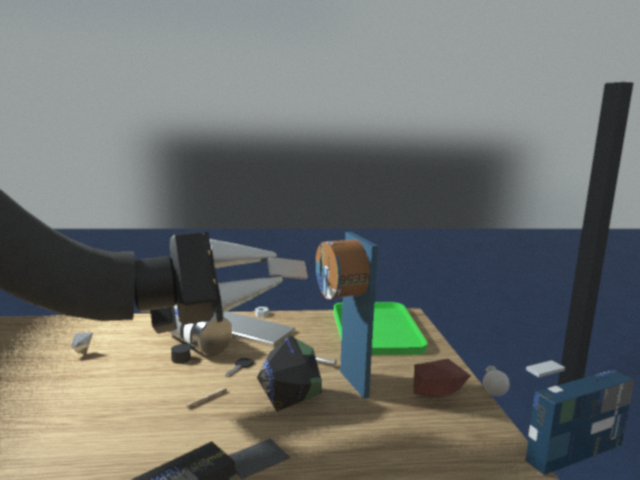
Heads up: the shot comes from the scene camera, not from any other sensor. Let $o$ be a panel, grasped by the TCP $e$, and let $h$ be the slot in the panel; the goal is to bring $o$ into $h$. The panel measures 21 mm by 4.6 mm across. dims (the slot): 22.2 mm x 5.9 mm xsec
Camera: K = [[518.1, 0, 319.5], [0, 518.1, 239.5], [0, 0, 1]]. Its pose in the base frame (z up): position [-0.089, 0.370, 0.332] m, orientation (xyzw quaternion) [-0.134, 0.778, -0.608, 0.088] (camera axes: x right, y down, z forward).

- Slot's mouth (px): (320, 267)
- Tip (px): (305, 270)
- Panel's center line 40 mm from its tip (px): (274, 266)
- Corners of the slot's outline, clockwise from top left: (320, 257), (322, 258), (321, 277), (319, 275)
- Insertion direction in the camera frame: [0.93, -0.07, 0.37]
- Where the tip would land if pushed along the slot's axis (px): (322, 268)
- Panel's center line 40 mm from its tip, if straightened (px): (271, 273)
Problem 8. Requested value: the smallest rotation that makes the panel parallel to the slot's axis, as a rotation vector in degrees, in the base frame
[-9, 10, -10]
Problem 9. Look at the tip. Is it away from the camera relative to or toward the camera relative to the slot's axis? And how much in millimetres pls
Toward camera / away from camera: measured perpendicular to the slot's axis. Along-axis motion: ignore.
Unclear from this view: somewhere between 16 mm toward and 2 mm toward. I'd look again from closer, or from another side.
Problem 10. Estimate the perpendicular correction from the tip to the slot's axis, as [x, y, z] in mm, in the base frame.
[3.3, -3.9, -0.1]
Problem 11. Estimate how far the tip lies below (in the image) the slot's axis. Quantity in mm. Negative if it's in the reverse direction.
2
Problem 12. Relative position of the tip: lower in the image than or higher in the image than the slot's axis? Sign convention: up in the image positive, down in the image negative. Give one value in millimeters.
-2
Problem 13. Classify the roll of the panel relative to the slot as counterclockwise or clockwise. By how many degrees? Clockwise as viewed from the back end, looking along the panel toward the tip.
Counterclockwise, 44°
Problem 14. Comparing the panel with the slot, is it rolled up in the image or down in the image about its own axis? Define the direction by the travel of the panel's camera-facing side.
Up
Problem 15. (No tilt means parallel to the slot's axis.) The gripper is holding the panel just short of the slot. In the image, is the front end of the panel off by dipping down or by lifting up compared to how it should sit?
down
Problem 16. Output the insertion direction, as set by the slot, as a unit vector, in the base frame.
[-0.76, -0.65, 0.00]
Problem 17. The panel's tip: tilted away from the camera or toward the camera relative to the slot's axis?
Away
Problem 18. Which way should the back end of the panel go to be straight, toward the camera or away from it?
Away from the camera, by 14°.
